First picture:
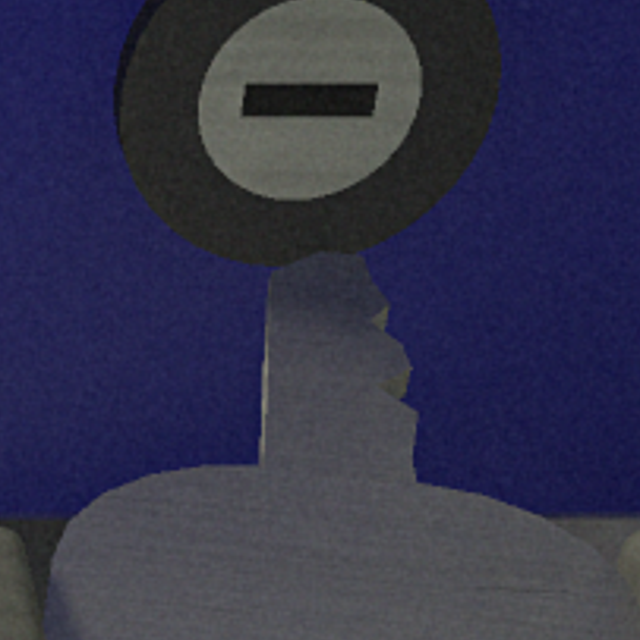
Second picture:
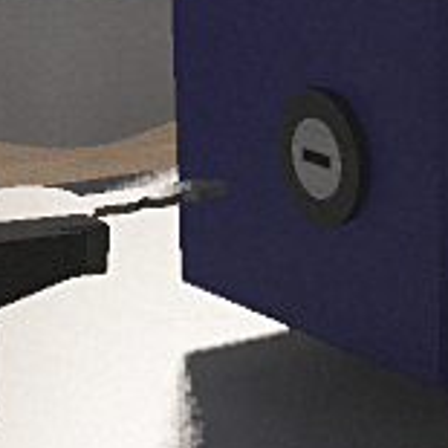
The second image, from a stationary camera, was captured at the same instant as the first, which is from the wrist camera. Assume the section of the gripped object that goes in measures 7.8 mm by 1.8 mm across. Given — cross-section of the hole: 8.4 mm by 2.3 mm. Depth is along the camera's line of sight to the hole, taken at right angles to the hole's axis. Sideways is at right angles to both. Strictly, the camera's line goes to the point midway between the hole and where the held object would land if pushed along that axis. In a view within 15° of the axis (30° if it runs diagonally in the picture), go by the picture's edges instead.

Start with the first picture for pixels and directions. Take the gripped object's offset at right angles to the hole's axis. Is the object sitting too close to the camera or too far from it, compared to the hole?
Too far
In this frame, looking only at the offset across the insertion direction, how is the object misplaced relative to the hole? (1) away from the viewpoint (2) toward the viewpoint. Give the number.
1
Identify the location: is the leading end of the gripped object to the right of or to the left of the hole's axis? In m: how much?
Left, 0.002 m
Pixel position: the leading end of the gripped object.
(339, 267)
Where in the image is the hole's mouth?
(309, 99)
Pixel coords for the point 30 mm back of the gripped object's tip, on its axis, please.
(340, 562)
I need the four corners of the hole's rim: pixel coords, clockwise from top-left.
(245, 82), (379, 82), (372, 116), (240, 116)
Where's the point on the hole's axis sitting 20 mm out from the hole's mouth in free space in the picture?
(379, 251)
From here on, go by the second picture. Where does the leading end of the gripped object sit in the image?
(222, 187)
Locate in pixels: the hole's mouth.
(316, 158)
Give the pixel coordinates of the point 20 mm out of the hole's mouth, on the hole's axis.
(215, 178)
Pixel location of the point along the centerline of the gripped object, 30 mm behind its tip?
(51, 212)
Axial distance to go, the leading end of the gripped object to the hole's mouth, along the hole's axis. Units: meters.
0.018 m
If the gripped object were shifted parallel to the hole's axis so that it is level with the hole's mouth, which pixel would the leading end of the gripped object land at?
(311, 169)
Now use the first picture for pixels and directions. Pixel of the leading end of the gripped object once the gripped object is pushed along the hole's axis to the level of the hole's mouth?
(280, 132)
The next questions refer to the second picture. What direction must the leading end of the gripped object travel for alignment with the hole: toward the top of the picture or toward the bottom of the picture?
Up
